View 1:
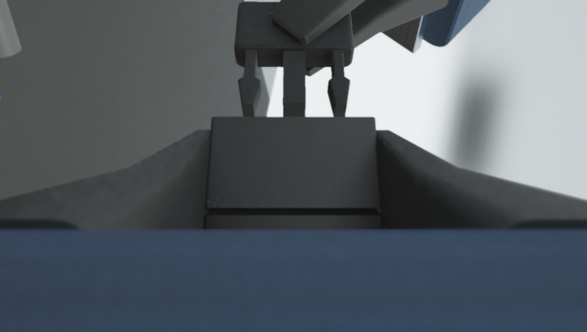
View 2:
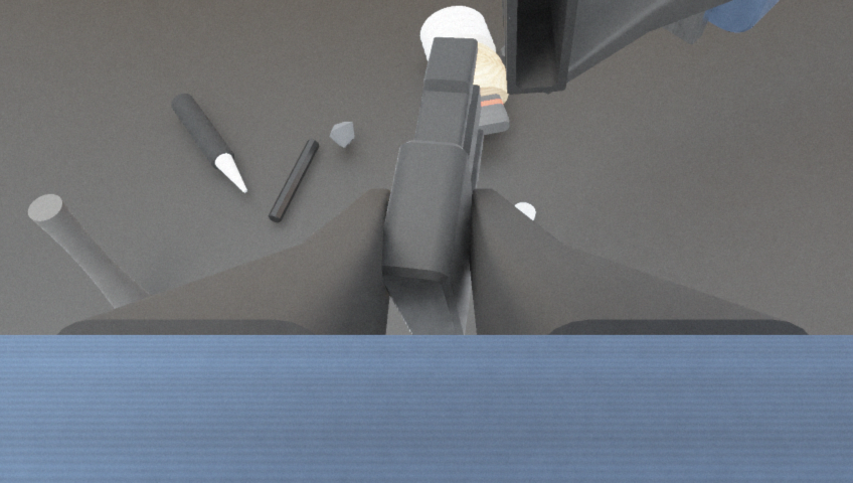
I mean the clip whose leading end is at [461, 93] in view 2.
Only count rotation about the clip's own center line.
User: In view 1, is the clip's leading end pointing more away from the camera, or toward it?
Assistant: toward
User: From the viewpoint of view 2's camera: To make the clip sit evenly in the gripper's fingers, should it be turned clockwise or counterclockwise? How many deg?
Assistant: clockwise, 6°
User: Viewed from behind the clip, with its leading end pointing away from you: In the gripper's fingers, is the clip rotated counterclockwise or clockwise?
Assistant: counterclockwise
